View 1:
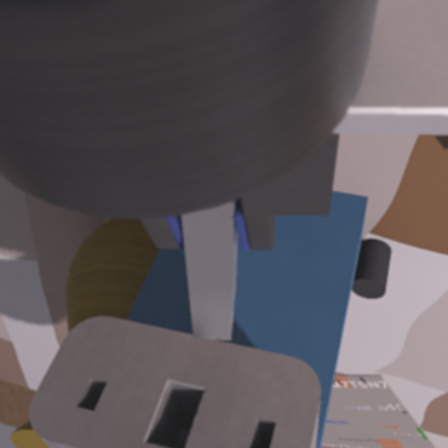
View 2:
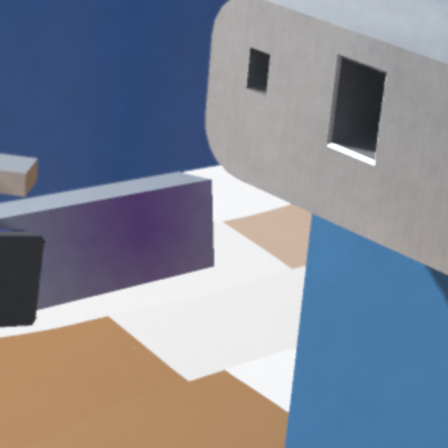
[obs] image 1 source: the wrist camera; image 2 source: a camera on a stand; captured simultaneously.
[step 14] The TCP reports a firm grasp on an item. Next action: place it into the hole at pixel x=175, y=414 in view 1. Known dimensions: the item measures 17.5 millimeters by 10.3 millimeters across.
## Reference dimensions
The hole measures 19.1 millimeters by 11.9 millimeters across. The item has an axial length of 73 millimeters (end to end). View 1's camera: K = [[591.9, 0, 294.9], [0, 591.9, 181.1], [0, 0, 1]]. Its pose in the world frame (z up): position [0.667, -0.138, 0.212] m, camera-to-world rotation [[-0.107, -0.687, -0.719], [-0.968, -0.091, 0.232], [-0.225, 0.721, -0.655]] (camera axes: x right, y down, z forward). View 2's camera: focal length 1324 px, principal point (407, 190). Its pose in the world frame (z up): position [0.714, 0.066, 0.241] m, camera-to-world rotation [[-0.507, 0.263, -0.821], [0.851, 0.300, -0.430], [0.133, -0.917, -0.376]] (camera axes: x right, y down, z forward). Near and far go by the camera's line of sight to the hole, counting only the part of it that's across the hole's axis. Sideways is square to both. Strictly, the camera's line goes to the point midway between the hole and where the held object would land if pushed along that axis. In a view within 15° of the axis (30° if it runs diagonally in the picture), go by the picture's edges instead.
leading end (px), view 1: (215, 310)
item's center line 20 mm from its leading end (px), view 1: (214, 275)
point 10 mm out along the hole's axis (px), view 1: (170, 401)
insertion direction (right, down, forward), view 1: [-0.01, 0.67, 0.74]
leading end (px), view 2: (196, 219)
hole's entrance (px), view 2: (356, 109)
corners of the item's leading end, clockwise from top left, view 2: (178, 171), (212, 179), (214, 266), (181, 257)
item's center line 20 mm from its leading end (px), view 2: (111, 236)
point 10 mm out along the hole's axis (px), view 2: (324, 118)
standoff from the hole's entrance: 34.1 mm
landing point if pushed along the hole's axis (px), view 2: (310, 180)
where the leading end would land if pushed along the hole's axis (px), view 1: (225, 363)

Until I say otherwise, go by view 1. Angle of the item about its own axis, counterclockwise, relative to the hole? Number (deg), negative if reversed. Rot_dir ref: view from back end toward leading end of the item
12.2

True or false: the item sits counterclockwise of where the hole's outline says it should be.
True.

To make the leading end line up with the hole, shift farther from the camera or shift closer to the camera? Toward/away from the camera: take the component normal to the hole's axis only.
closer

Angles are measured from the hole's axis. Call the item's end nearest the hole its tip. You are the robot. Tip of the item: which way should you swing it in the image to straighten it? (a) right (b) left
a

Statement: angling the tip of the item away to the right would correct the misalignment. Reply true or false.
true

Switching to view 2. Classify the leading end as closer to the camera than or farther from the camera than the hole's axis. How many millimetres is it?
18.5 mm farther

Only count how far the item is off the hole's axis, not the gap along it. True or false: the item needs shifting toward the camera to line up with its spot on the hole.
True

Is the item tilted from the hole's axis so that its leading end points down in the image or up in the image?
down
